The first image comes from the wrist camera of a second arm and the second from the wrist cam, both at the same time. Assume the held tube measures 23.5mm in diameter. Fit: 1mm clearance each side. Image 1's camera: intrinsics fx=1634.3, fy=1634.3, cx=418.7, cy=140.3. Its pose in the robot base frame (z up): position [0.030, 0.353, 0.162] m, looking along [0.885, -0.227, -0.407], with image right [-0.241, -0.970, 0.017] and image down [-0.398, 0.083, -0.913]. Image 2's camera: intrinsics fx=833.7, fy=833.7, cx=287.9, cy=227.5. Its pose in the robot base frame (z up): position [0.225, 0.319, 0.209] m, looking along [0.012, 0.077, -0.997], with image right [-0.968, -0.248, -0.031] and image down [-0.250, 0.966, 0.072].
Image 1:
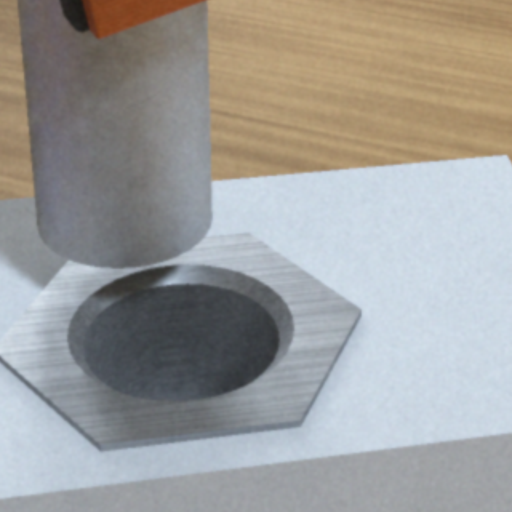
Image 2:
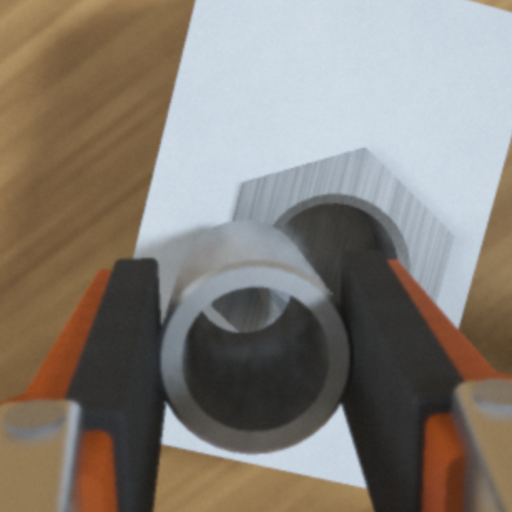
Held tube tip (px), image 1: (125, 219)
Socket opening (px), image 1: (181, 328)
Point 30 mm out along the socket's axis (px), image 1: (174, 130)
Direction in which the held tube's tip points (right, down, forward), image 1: [-0.04, 0.86, 0.51]
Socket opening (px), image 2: (334, 271)
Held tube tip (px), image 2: (243, 285)
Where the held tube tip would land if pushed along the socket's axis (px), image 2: (242, 278)
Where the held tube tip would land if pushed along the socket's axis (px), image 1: (128, 262)

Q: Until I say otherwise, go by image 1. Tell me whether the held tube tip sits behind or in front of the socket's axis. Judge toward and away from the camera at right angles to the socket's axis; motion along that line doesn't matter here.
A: Behind

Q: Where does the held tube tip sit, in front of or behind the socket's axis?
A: Behind

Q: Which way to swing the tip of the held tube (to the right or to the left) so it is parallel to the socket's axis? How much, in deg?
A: 0°

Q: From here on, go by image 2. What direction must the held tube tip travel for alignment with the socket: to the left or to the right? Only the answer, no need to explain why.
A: Right

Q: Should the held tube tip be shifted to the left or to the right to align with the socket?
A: Right
